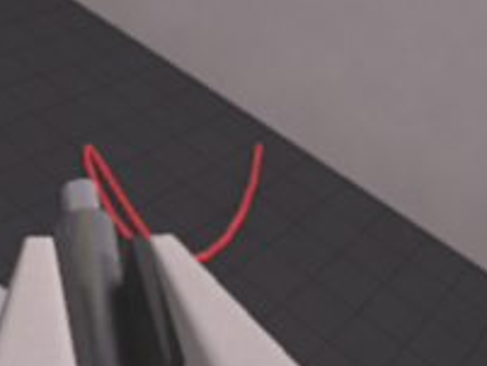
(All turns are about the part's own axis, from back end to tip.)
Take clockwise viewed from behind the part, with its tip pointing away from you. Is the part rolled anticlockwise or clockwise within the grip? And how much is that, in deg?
Anticlockwise, 15.6 degrees
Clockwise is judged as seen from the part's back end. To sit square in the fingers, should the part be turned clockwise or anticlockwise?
Clockwise
